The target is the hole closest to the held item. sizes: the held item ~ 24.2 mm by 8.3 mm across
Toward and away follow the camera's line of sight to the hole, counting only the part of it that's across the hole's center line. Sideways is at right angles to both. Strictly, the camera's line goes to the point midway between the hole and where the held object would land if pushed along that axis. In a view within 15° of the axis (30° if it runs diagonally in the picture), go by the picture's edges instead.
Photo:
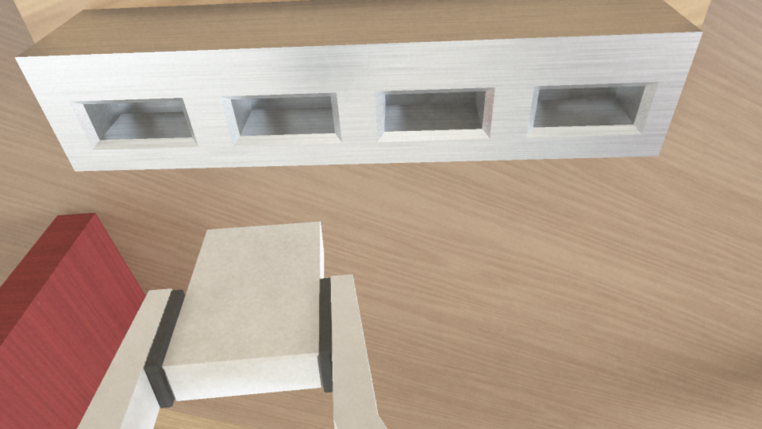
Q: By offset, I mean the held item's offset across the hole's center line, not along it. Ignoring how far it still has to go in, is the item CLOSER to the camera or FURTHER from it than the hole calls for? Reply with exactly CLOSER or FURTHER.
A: FURTHER
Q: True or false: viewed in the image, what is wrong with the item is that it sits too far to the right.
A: True
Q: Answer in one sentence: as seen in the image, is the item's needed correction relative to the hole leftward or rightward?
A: Its needed correction is leftward.
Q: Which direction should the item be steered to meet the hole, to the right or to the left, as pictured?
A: It should be steered to the left.
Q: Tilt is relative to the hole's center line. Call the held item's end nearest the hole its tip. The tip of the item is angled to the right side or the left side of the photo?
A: It is angled to the left side.
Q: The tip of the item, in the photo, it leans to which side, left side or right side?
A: left
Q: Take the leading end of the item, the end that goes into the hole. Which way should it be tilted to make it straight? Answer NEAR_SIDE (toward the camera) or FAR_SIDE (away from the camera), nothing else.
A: NEAR_SIDE
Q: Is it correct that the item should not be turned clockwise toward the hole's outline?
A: Yes
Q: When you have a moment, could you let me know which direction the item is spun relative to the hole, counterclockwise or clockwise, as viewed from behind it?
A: Clockwise
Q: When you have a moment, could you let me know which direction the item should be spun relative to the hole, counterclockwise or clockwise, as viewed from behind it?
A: Counterclockwise
